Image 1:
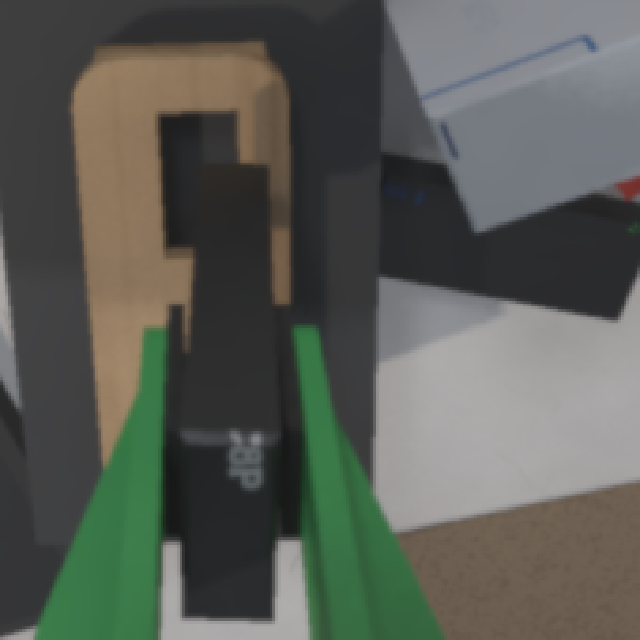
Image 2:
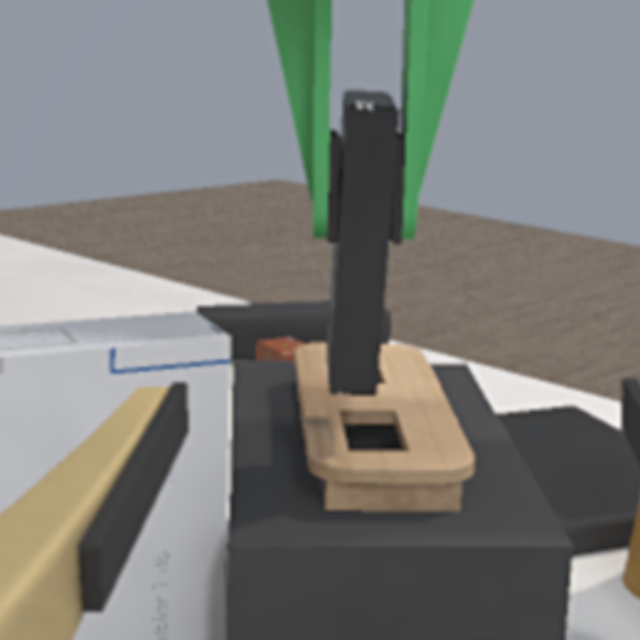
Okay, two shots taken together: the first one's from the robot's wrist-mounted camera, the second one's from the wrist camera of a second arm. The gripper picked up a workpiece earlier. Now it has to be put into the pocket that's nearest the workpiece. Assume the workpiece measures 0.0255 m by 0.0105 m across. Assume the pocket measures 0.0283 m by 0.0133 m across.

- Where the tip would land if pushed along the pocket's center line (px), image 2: (348, 427)
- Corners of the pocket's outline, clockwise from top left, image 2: (338, 409), (395, 410), (410, 452), (348, 451)
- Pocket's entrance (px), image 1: (200, 187)
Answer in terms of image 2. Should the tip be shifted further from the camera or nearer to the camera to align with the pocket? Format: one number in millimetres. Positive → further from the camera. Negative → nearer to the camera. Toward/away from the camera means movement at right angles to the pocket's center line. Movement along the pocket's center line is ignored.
-1.0
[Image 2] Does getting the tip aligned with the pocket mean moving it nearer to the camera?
Yes
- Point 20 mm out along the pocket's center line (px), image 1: (198, 255)
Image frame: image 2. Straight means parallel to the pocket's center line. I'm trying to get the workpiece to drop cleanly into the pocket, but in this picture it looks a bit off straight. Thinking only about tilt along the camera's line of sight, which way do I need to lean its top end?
Away from the camera
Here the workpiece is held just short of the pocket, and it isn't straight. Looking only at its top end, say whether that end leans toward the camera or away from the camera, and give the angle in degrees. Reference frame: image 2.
Toward the camera, 2°
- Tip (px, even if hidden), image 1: (233, 232)
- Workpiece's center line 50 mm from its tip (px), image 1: (230, 456)
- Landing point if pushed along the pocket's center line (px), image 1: (232, 194)
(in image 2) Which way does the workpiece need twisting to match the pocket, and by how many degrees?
Counterclockwise, 2°
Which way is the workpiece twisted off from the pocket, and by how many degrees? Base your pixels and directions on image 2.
Clockwise, 2°
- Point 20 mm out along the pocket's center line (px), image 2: (377, 343)
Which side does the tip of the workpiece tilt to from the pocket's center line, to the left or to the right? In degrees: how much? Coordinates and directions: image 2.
Left, 1°
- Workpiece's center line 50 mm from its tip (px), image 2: (366, 154)
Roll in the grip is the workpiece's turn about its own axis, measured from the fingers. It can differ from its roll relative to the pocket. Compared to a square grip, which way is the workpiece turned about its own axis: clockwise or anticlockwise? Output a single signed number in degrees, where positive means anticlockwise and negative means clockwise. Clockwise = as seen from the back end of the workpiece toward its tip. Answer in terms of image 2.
0
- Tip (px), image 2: (350, 377)
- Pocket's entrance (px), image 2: (373, 430)
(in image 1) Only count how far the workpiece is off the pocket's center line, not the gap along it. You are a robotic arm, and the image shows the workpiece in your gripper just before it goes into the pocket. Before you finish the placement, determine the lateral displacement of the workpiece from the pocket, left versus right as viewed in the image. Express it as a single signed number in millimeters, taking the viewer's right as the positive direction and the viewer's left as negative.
+5.4 mm
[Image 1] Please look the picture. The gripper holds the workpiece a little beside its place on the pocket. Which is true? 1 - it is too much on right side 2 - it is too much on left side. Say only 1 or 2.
1
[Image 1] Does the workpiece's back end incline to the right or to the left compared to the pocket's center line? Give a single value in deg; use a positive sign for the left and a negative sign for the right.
1
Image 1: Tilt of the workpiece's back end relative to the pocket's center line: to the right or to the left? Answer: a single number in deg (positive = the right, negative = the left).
-1
